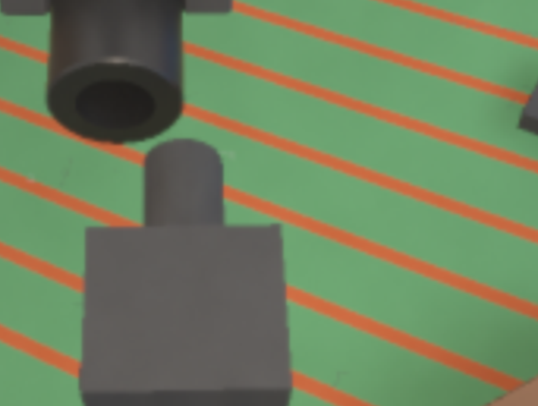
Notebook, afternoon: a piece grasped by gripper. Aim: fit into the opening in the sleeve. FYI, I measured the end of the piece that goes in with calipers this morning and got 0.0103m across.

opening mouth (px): (115, 105)
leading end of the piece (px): (182, 160)
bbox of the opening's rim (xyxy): [75, 80, 155, 129]
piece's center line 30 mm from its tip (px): (186, 373)
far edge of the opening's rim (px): (116, 129)
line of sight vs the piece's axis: 55°
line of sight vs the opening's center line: 52°
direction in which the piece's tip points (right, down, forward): [-0.04, -0.88, 0.47]
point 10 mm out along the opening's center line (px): (114, 168)
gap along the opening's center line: 7.6 mm
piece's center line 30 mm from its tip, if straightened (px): (186, 373)
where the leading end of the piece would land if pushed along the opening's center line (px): (182, 113)
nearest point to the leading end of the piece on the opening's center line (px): (114, 153)
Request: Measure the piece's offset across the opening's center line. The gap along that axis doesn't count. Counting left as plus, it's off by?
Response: -8.8 mm
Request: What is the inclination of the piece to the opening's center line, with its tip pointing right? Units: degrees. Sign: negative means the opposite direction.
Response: 0
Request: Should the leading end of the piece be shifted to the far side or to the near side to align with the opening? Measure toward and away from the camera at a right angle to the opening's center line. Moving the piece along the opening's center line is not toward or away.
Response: near side
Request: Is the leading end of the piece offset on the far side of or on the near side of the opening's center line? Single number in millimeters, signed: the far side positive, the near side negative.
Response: 1.5
